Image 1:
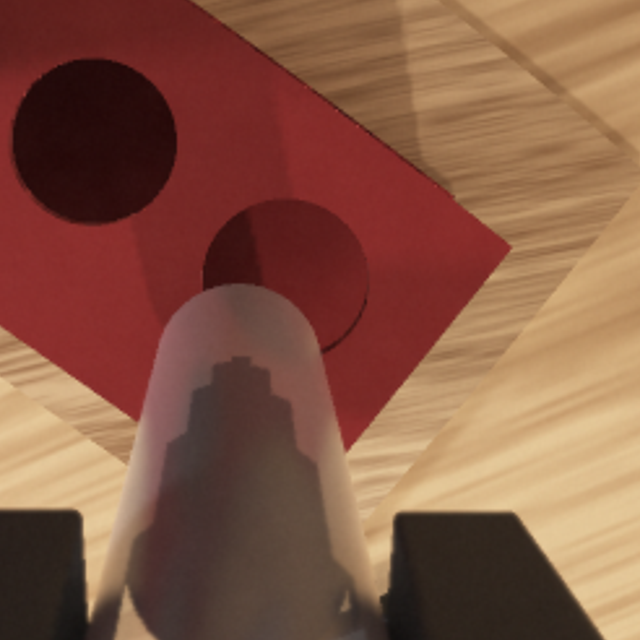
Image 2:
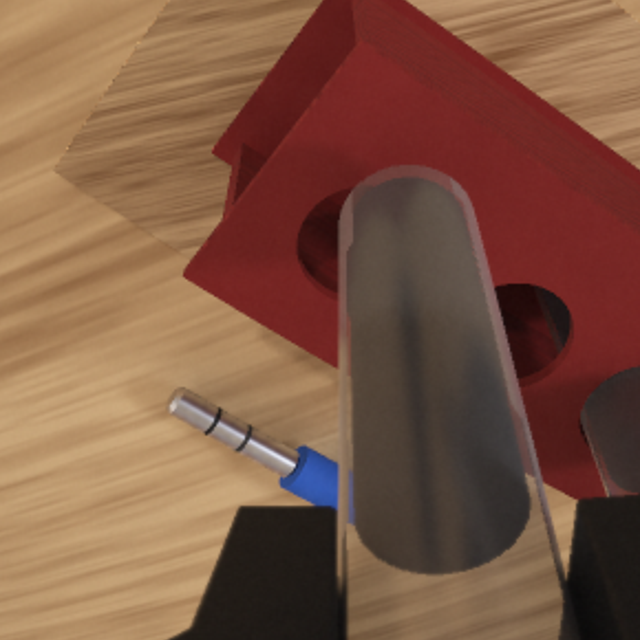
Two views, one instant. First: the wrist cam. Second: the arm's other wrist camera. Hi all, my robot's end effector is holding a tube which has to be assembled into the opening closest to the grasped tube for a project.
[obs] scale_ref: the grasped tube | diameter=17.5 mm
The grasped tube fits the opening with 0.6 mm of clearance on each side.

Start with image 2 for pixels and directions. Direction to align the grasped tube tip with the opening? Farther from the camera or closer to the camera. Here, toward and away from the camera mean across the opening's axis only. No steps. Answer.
Farther

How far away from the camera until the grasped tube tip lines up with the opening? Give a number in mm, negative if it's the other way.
7

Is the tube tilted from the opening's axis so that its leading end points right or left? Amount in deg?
Right, 1 deg

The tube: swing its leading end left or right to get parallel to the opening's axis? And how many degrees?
Left, 1 deg
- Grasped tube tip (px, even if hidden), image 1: (238, 361)
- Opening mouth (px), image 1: (285, 281)
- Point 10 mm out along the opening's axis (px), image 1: (287, 300)
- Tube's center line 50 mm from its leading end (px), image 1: (237, 545)
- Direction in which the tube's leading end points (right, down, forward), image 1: [0.03, -0.35, 0.94]
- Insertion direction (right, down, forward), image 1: [0.05, -0.35, 0.94]
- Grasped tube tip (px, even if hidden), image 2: (407, 223)
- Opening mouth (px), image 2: (365, 247)
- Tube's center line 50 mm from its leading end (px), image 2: (438, 478)
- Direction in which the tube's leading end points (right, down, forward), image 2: [-0.02, -0.32, 0.95]
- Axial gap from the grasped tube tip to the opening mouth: 7 mm
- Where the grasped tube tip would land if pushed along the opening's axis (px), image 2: (402, 199)
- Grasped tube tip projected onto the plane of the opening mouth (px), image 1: (240, 345)
